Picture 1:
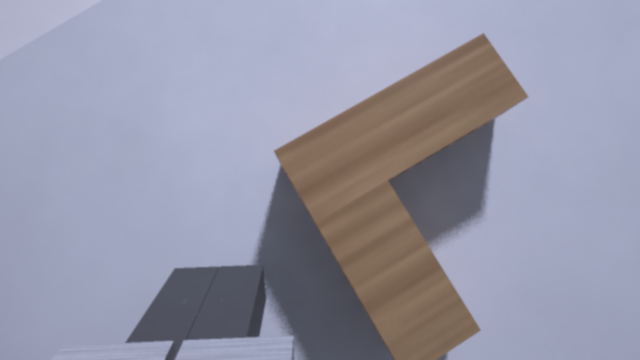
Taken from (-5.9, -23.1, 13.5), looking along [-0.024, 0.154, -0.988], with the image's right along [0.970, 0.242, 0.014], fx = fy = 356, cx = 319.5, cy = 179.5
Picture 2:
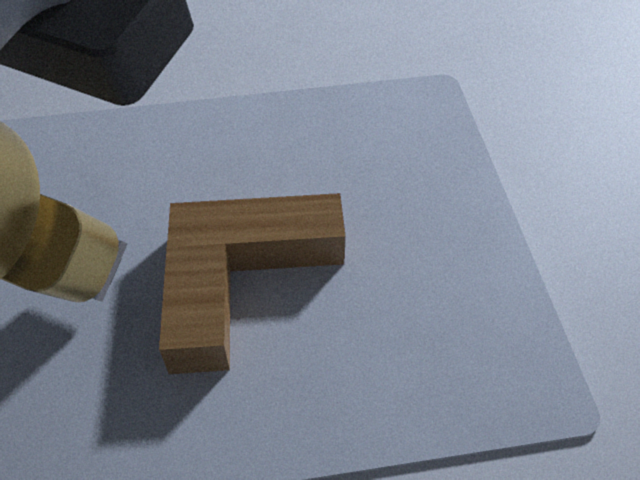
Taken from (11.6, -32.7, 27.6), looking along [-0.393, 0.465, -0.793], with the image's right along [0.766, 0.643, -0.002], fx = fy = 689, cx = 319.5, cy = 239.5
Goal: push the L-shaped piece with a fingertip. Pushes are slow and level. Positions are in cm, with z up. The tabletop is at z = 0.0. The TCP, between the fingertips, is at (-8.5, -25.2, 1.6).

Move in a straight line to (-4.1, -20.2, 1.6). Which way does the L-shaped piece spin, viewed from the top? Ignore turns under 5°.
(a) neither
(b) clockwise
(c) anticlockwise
b
